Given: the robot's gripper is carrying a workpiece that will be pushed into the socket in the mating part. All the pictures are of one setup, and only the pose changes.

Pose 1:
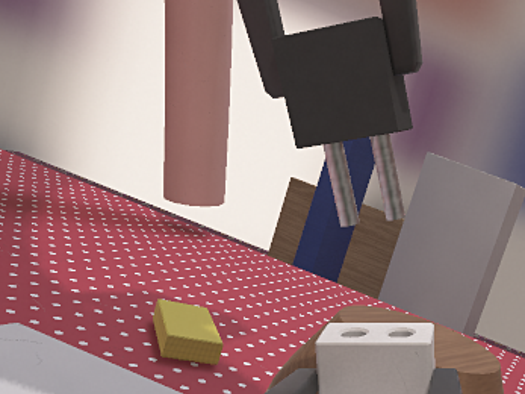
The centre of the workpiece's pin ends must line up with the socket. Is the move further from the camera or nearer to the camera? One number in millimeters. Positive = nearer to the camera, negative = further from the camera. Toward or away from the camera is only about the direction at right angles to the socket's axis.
2.0
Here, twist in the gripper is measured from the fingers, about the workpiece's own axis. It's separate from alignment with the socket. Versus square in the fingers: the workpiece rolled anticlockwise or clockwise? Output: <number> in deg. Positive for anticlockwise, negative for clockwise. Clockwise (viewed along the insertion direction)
0
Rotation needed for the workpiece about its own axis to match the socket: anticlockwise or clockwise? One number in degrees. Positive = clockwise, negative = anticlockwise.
-10
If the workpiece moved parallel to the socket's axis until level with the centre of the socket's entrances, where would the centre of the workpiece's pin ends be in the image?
[377, 329]

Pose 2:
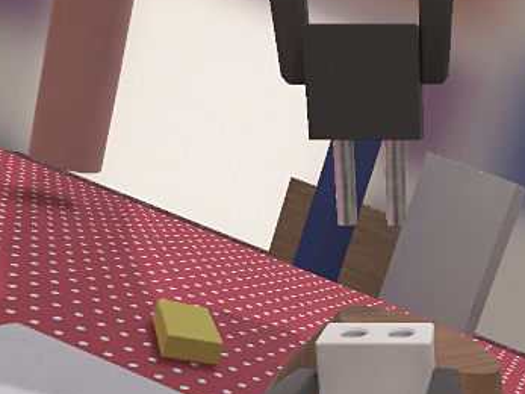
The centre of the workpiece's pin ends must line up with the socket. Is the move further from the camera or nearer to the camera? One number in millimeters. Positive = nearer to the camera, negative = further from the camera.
0.0
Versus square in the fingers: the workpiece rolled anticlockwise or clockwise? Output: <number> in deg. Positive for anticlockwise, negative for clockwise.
0
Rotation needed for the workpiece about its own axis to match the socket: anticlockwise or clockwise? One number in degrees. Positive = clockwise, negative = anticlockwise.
0
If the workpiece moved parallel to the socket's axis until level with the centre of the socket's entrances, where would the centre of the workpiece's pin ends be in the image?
[376, 332]

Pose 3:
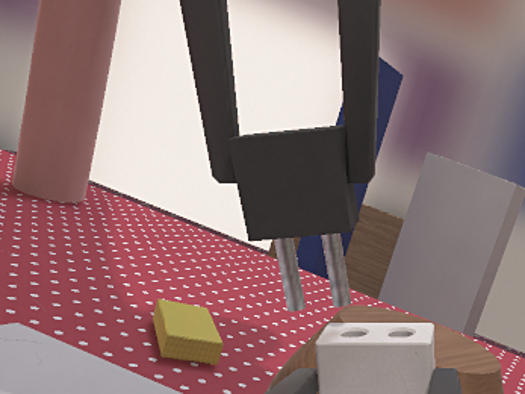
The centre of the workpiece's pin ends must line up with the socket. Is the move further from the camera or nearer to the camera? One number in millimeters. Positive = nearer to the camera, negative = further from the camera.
7.9
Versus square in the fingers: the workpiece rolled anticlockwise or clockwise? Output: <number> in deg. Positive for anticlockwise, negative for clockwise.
0
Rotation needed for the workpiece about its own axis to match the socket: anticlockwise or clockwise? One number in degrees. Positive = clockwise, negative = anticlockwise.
0
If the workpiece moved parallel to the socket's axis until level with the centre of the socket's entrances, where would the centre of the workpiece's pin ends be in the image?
[320, 326]

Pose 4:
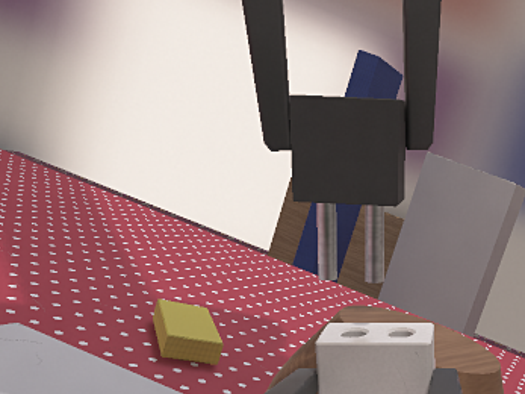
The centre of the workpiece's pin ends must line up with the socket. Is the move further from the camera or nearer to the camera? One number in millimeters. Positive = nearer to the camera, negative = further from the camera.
4.7
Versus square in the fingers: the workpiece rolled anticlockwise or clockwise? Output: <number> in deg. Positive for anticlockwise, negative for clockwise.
-14
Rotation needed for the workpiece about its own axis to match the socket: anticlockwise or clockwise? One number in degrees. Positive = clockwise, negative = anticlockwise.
-2
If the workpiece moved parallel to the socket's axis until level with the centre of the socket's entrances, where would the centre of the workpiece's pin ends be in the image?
[353, 327]

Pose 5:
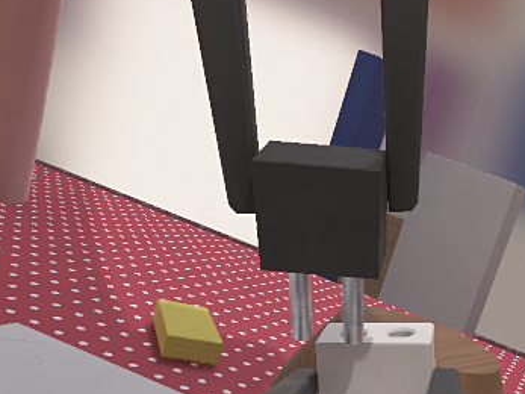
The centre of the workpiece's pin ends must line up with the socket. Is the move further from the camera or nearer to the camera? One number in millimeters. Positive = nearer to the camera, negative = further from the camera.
-10.4
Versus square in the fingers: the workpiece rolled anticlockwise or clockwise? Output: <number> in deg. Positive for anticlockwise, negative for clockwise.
-5
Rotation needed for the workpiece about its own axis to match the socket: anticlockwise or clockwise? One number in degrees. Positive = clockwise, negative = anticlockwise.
0
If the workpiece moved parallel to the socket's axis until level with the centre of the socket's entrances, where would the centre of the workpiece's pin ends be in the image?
[329, 349]

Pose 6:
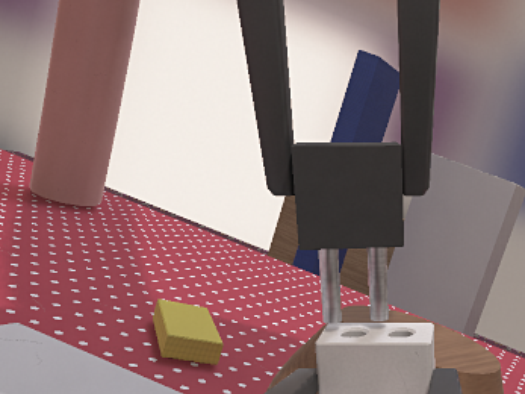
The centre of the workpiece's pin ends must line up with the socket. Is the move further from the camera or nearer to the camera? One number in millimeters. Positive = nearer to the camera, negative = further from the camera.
3.9
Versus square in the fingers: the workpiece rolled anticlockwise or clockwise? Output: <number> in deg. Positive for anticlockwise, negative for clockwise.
10
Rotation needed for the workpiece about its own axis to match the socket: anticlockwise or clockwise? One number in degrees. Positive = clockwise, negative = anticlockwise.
10
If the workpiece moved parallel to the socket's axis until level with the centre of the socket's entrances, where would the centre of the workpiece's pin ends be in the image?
[356, 328]

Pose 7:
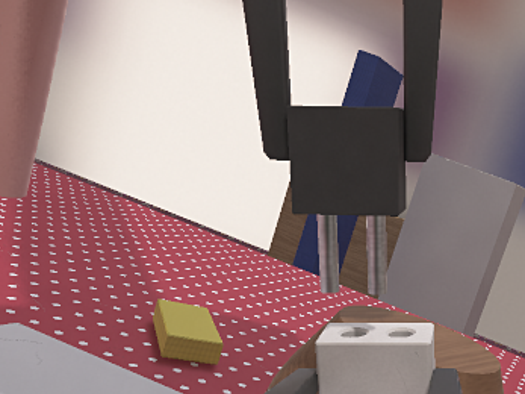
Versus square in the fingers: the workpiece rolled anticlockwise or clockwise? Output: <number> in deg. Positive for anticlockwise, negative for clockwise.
-8
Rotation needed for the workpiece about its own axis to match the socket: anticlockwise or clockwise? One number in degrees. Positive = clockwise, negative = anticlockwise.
-2
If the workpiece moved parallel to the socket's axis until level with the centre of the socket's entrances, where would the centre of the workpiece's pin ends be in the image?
[355, 332]

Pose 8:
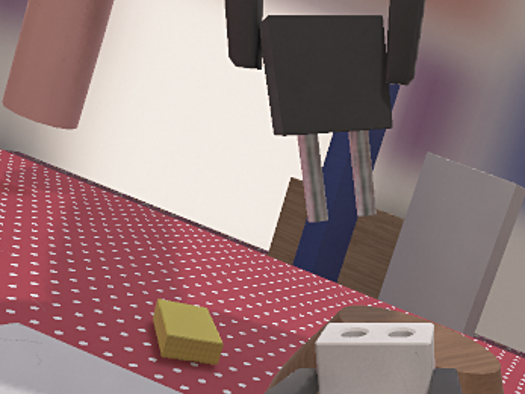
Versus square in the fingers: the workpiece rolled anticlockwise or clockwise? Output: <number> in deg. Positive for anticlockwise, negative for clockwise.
25
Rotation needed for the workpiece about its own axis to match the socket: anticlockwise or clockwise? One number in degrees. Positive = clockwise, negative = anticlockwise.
25
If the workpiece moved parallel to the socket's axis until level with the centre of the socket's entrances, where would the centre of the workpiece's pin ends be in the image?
[349, 332]
